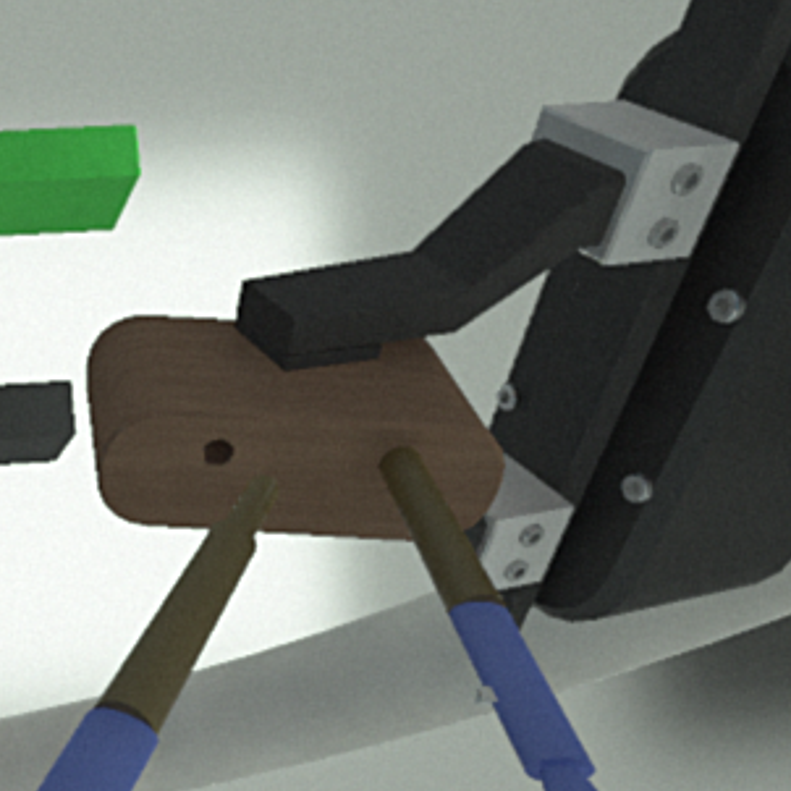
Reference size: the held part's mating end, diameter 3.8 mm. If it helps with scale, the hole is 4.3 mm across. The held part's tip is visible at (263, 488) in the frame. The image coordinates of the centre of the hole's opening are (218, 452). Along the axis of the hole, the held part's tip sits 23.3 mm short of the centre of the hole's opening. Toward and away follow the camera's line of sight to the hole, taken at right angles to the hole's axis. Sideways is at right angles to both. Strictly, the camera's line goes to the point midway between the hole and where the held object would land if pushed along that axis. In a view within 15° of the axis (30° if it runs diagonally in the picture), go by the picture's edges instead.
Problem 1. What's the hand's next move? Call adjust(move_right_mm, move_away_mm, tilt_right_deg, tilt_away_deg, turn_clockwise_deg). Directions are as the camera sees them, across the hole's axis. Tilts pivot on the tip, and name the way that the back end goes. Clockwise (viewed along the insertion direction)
adjust(-4.1, 8.9, 24, 12, 0)
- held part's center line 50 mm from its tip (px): (99, 766)
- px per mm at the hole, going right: 7.4
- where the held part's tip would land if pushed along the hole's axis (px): (231, 391)
